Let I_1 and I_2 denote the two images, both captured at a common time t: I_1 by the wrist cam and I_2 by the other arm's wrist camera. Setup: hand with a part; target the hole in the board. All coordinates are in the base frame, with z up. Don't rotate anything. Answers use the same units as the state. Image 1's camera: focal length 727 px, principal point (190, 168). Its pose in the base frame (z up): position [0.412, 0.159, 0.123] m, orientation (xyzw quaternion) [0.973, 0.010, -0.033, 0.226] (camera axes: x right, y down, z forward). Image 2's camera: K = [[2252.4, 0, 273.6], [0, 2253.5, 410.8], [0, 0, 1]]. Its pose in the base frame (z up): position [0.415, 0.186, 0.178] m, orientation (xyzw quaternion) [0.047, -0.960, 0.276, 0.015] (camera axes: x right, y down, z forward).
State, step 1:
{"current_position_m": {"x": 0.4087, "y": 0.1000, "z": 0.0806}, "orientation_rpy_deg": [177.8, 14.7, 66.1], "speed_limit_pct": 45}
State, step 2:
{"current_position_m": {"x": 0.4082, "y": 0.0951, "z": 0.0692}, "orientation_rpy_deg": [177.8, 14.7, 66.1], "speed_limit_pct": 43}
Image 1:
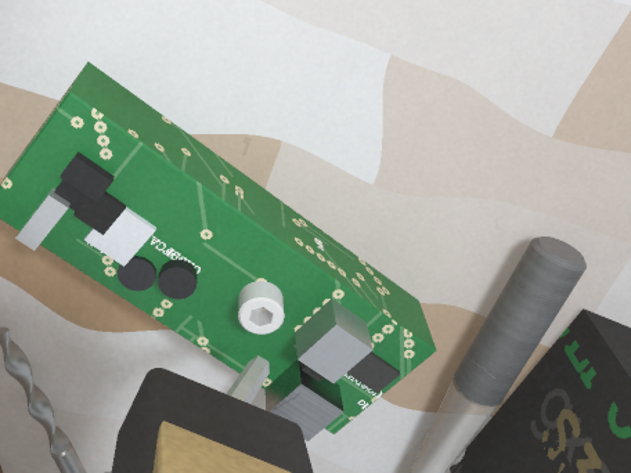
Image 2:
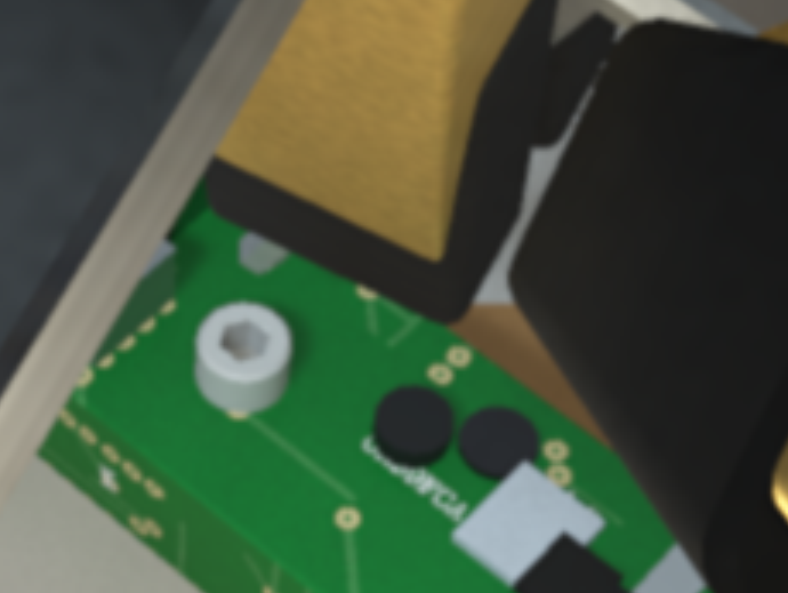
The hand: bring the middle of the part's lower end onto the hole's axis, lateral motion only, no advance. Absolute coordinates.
{"x": 0.4087, "y": 0.0947, "z": 0.0692}
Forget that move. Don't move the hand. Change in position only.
{"x": 0.0000, "y": 0.0000, "z": 0.0000}
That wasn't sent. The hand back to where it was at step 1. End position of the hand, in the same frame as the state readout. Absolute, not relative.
{"x": 0.4087, "y": 0.1000, "z": 0.0806}
